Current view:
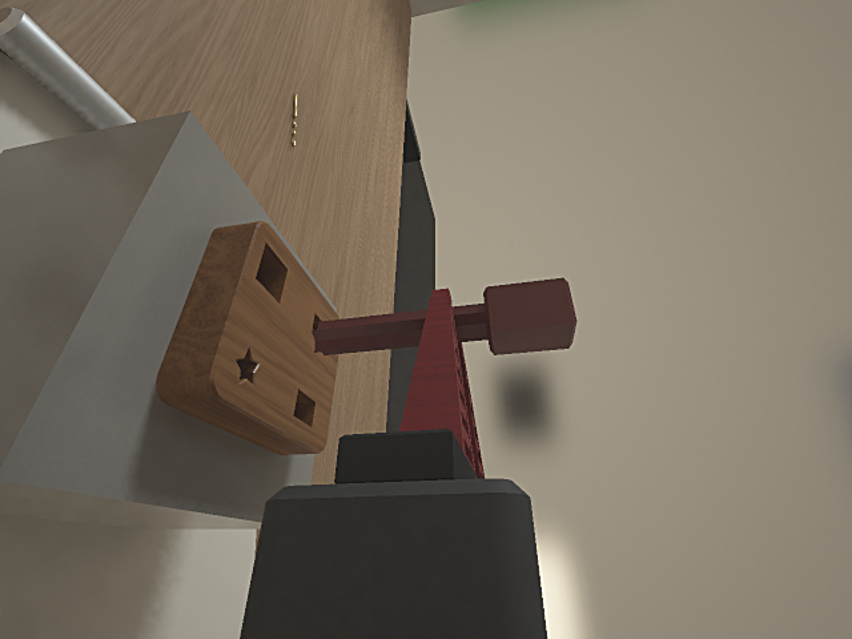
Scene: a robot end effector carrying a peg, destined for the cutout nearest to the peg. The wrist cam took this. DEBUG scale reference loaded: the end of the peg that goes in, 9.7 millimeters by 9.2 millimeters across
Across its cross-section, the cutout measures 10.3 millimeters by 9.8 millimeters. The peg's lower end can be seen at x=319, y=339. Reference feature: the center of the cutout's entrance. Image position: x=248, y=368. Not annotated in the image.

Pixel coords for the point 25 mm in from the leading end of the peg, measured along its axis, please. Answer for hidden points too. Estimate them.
x=407, y=330
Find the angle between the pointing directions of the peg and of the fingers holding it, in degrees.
90.0°
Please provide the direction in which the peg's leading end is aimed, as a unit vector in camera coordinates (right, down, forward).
[-0.98, 0.11, 0.17]
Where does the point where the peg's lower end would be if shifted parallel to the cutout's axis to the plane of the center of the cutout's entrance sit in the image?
x=247, y=345
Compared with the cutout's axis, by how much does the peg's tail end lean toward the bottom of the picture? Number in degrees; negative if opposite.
-0.7
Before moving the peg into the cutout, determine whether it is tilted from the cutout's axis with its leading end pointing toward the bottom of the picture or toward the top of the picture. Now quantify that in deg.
Down, 0.7°
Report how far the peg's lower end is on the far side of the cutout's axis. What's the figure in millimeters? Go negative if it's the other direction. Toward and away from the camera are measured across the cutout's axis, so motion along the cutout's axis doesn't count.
+0.3
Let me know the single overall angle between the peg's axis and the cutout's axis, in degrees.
0.8°
